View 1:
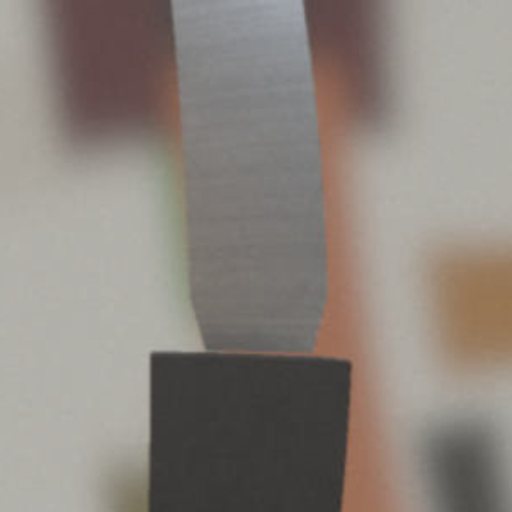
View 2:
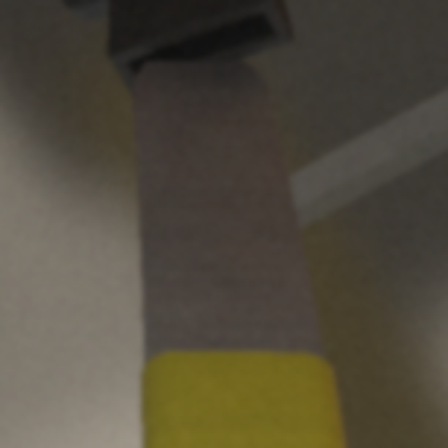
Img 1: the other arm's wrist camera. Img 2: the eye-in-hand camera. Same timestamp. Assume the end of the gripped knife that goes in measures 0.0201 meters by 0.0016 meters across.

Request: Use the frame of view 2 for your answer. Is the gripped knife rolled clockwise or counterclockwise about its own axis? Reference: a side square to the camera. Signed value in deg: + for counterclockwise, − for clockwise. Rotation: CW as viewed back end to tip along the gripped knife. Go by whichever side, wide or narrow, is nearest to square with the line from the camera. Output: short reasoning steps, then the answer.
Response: Across its tip, its midline runs from (145, 63) to (247, 63)
Square to the camera, that would run from (146, 68) to (247, 58)
So it's rolled about 7° clockwise
So: -7
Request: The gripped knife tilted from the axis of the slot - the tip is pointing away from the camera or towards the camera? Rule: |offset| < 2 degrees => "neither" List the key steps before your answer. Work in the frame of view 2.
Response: Tip at (196, 63)
50 mm back along its center line: (223, 257)
If it were straight, that would be at (212, 260)
The difference has a component of 2.7 px towards the camera
At about 6.15 px/mm, that's 2.7 / 6.15 = 0.4 mm
Its back end leans asin(0.4 / 50) = 0° that way
So: neither
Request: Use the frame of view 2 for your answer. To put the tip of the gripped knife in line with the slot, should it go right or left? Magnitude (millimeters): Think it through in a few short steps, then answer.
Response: Tip at (196, 63), slot at (201, 48)
Gap along the axis ≈ 0.3 mm
Pushed straight in, it lands at (196, 62)
Its miss has a component of 6.0 px left
Scale that way ≈ 6.51 px/mm
Offset = 6.0 / 6.51 = 0.9 mm
So: right, 0.9 mm
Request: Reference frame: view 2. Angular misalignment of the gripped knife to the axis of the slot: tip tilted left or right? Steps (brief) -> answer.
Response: Tip at (196, 63)
50 mm back along its center line: (223, 257)
If it were straight, that would be at (212, 260)
The difference has a component of 10.7 px right
At about 8.17 px/mm, that's 10.7 / 8.17 = 1.3 mm
Its back end leans asin(1.3 / 50) = 1° that way, so its tip points left
So: left
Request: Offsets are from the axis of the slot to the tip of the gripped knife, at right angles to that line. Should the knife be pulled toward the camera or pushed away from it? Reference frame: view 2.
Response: pulled
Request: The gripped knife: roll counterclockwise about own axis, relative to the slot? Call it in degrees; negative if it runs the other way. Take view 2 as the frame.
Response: -24
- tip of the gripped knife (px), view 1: (258, 351)
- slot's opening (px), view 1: (248, 354)
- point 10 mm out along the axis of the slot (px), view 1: (249, 283)
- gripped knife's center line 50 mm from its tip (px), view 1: (239, 28)
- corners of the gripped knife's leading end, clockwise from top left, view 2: (145, 61), (247, 61), (247, 66), (145, 65)
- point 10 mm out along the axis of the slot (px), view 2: (204, 79)
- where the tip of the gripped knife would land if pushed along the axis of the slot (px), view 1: (258, 354)
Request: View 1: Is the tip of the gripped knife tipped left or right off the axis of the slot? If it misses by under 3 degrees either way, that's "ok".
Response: ok
